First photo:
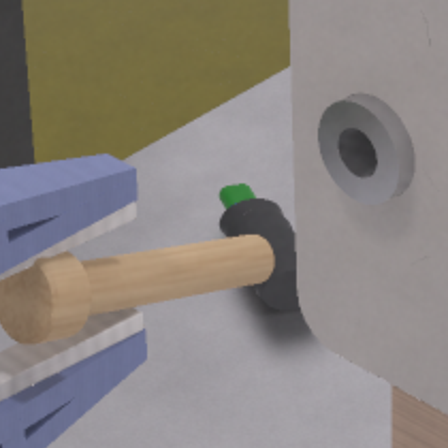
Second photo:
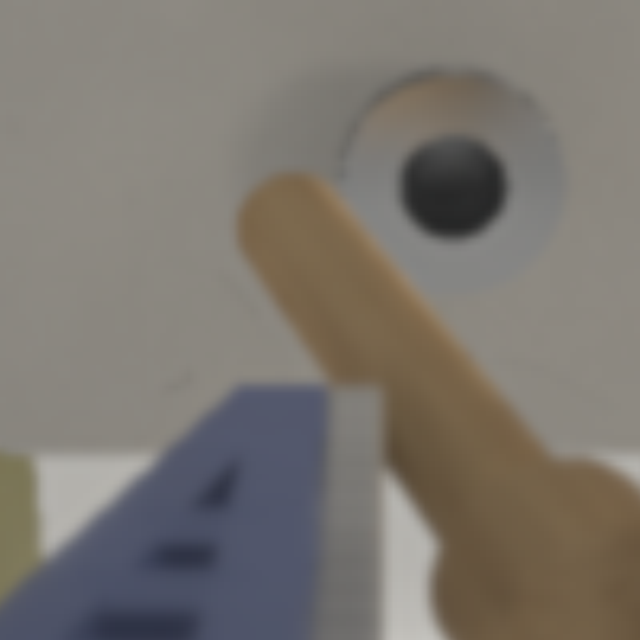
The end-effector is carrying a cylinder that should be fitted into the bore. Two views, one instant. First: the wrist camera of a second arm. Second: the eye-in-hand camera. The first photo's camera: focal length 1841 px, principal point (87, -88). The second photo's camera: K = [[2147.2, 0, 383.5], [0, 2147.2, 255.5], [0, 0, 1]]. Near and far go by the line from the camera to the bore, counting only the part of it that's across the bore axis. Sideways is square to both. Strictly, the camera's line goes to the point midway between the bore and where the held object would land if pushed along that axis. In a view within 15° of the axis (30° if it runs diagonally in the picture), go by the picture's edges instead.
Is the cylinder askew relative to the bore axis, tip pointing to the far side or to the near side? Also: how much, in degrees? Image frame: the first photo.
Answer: 18 degrees to the far side
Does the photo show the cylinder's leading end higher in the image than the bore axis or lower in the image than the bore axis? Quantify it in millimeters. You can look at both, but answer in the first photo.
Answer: 7 mm lower
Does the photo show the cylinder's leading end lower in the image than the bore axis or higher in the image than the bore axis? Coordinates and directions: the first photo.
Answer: lower
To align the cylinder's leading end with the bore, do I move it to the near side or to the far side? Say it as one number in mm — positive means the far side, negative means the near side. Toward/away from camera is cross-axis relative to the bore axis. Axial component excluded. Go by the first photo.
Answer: -8
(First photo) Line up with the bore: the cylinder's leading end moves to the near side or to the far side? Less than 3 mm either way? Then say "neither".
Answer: near side
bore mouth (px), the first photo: (357, 153)
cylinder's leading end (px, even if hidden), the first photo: (258, 258)
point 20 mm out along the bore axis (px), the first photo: (248, 204)
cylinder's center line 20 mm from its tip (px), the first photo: (160, 275)
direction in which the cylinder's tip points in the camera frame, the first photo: [0.66, 0.04, 0.75]
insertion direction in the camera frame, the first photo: [0.78, -0.25, 0.58]
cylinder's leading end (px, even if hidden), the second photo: (285, 218)
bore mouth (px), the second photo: (453, 187)
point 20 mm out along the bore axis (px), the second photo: (464, 276)
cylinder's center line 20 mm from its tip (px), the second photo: (399, 372)
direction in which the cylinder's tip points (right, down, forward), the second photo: [-0.32, -0.39, 0.87]
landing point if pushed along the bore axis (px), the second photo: (296, 152)
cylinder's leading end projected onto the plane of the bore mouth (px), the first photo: (345, 214)
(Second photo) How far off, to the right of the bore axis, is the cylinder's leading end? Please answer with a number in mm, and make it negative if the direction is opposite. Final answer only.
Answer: -10
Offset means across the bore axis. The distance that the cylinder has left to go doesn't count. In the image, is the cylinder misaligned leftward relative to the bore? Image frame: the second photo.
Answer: Yes
